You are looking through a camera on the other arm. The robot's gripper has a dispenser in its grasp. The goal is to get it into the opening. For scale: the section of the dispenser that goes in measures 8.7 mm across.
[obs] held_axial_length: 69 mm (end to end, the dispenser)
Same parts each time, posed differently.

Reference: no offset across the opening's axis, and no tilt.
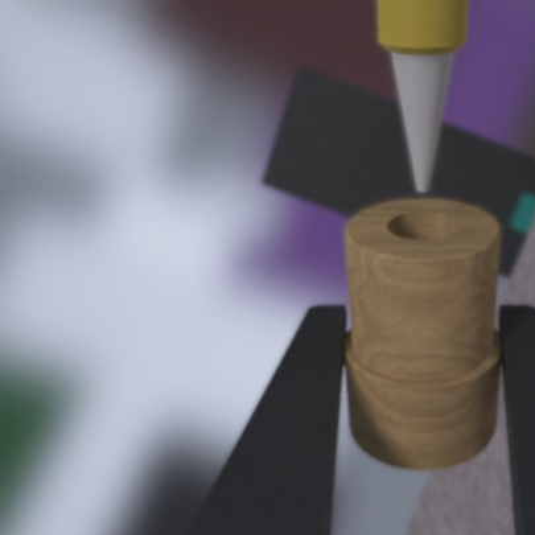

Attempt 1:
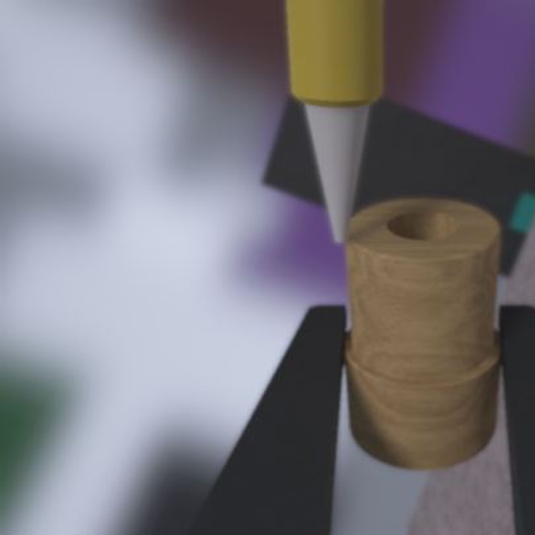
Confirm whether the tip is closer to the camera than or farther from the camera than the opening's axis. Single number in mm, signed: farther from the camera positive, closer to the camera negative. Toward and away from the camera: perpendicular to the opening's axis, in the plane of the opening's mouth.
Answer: -5
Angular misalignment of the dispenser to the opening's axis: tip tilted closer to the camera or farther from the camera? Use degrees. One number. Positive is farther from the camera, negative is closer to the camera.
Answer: -2
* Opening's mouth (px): x=422, y=225
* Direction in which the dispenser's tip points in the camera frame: [-0.04, 0.88, 0.47]
